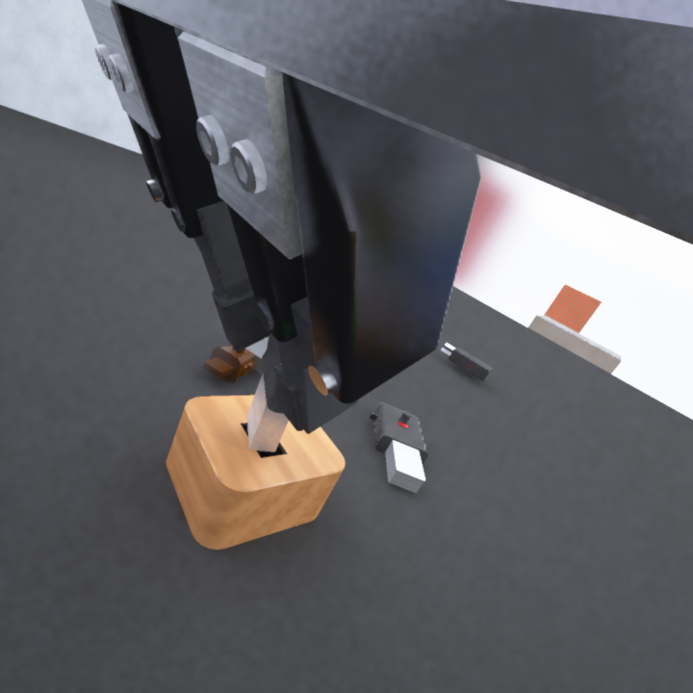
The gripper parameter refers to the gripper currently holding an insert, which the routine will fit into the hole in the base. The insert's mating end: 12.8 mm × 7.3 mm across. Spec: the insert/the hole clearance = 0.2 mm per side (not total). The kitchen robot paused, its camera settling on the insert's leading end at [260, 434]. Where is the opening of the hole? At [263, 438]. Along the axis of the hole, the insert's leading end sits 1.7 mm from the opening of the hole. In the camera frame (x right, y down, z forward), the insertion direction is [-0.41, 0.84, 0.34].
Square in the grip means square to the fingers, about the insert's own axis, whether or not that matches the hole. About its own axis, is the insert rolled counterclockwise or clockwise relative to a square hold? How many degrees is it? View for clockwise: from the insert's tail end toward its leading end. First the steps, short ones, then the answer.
Across its leading end, its midline runs from [248, 433] to [271, 435]
Square in the fingers, that would run from [249, 437] to [270, 431]
So it's rolled about 26° clockwise
=> Clockwise, 26°

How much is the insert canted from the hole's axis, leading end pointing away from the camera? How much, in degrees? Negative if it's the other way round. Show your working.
If it were straight, the insert would be seen about 53° from end-on
It's seen about 46° from end-on
Its tail end leans 53 - 46 = 7° towards the camera, so its leading end points away from the camera
=> 7

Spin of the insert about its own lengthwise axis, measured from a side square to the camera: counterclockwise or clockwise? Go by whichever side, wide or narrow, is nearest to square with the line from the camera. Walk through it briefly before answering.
Across its leading end, its midline runs from [248, 433] to [271, 435]
Square to the camera, that would run from [248, 430] to [271, 438]
So it's rolled about 19° counterclockwise
=> Counterclockwise

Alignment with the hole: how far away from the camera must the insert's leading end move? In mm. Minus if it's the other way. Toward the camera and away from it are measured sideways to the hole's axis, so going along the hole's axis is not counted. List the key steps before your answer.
Leading end at [260, 434], hole at [263, 438]
Gap along the axis ≈ 1.7 mm
Pushed straight in, it lands at [258, 438]
Its miss has a component of 2.4 px towards the camera
Scale that way ≈ 2.18 px/mm
Offset = 2.4 / 2.18 = 1.1 mm
=> 1.1

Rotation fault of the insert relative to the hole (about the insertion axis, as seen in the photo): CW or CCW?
CW

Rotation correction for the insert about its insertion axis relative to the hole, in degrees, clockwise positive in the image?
-20

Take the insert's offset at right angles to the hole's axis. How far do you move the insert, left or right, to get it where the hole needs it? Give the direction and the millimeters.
1.3 mm right

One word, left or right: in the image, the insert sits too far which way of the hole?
left

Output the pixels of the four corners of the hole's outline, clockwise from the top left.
[242, 424], [265, 422], [285, 452], [261, 456]

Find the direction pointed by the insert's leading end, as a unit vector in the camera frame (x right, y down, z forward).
[-0.38, 0.80, 0.46]

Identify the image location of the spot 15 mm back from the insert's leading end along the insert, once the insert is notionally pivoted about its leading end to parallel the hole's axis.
[278, 392]
